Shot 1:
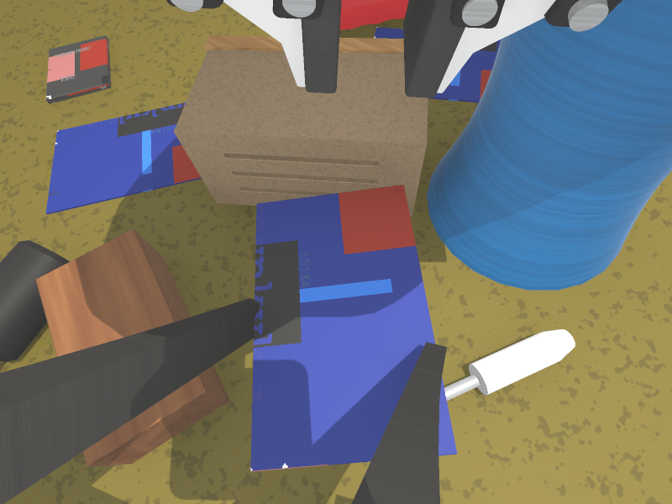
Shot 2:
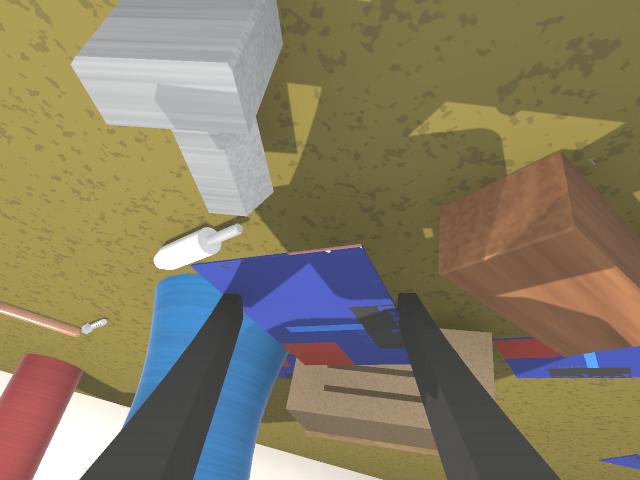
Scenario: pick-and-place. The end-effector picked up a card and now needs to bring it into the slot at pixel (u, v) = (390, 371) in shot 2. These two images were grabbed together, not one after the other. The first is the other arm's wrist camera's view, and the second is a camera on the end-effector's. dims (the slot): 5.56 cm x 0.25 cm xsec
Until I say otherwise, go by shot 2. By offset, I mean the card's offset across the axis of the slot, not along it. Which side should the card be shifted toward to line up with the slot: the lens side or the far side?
the lens side
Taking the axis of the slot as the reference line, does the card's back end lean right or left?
Left
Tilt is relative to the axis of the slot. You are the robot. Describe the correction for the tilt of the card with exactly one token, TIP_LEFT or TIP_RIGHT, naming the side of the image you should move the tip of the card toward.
TIP_LEFT
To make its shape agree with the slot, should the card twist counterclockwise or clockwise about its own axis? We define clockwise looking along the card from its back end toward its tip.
Clockwise
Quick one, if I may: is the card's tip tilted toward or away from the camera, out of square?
Toward
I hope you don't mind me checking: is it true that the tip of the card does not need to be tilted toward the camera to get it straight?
Yes
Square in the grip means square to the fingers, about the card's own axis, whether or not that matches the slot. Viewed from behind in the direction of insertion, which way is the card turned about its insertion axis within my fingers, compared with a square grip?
Clockwise
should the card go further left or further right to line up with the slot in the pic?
further right
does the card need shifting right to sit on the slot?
yes
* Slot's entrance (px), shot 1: (303, 177)
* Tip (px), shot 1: (329, 194)
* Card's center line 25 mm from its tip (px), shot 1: (334, 255)
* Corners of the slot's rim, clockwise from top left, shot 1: (231, 171), (377, 180), (377, 184), (233, 175)
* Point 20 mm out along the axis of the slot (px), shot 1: (294, 223)
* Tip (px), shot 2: (363, 363)
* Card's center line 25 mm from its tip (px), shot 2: (343, 341)
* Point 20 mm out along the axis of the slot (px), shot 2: (387, 354)
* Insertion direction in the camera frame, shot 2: [0.19, 0.57, 0.80]
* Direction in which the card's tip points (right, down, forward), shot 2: [0.38, 0.56, 0.74]
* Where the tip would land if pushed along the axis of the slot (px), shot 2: (364, 369)
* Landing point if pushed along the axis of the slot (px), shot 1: (332, 178)
